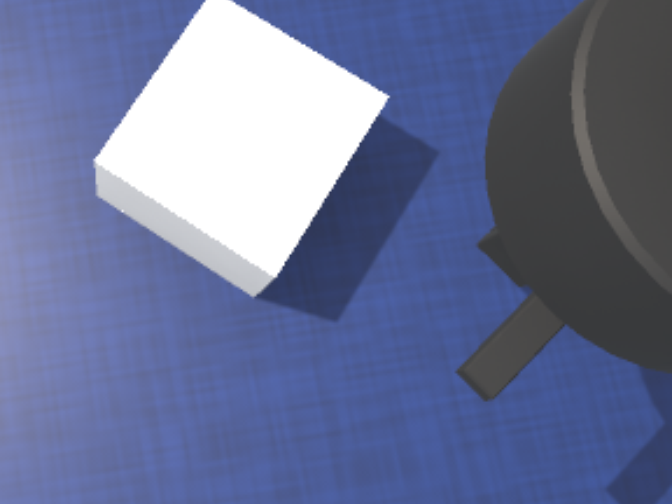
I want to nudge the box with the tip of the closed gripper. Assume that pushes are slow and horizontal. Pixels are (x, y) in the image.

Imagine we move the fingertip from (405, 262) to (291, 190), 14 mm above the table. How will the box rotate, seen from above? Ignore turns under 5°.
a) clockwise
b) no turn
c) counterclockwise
b
